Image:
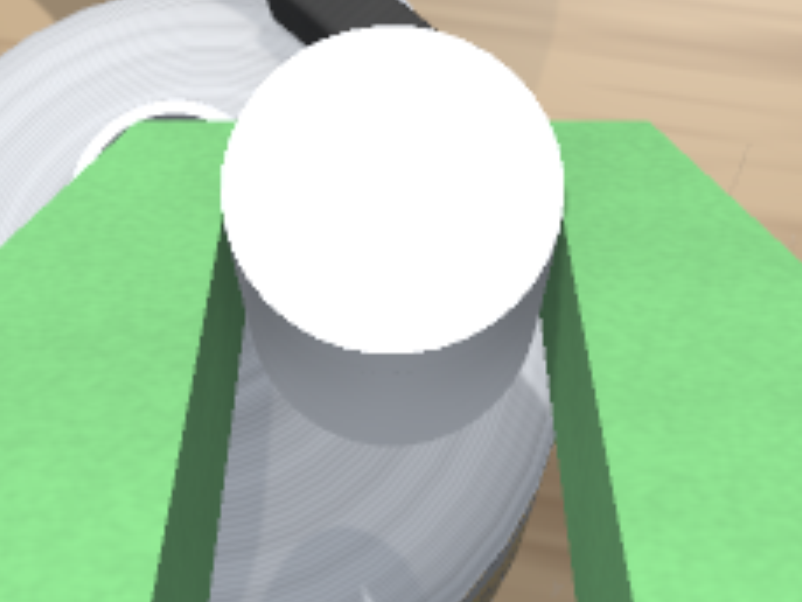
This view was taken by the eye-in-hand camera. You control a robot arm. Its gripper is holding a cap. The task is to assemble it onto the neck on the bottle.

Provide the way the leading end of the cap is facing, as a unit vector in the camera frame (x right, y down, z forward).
[-0.01, 0.48, 0.88]
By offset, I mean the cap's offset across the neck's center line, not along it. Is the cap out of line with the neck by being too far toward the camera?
Yes
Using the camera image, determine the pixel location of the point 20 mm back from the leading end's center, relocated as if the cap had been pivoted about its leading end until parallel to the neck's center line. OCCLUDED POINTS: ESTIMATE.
[392, 207]
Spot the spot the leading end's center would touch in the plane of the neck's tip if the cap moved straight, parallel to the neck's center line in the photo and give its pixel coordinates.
[392, 306]
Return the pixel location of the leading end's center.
[392, 299]
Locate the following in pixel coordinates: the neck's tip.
[170, 193]
